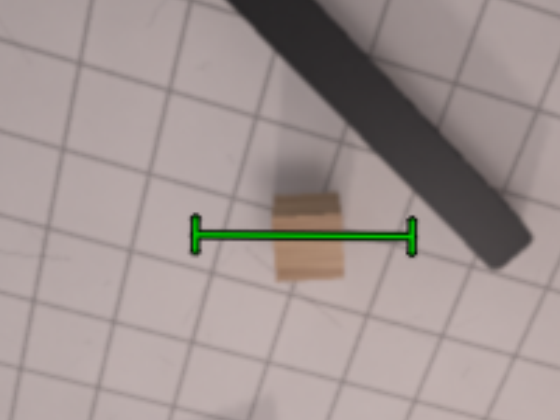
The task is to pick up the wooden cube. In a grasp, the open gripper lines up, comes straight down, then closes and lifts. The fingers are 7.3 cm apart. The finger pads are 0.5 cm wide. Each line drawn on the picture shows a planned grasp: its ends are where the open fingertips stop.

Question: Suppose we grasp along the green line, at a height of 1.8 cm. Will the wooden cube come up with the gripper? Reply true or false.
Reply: true
